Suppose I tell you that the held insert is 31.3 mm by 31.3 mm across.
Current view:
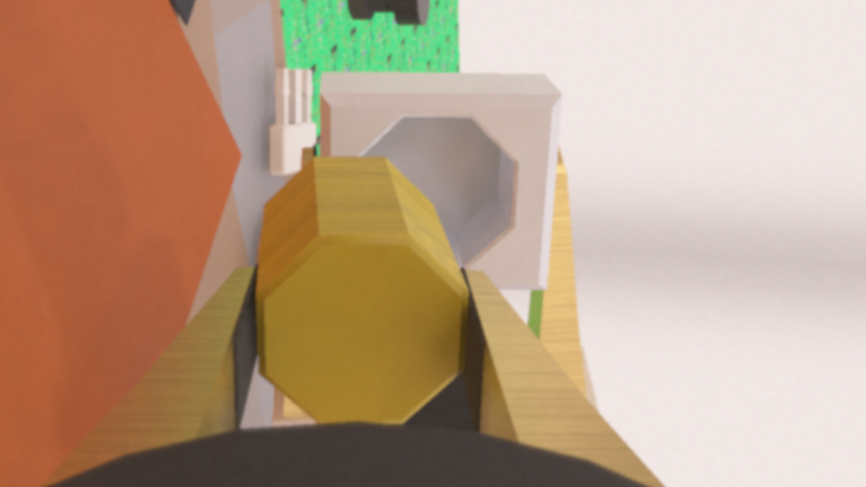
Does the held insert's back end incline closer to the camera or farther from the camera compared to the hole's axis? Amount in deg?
0 degrees

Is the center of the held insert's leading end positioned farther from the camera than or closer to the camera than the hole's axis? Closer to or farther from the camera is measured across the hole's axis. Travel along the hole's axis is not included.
Closer
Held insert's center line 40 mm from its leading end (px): (361, 326)
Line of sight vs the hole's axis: 19 degrees
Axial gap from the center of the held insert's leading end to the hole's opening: 24.5 mm
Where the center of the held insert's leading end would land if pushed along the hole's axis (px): (348, 193)
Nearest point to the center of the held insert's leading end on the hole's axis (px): (444, 237)
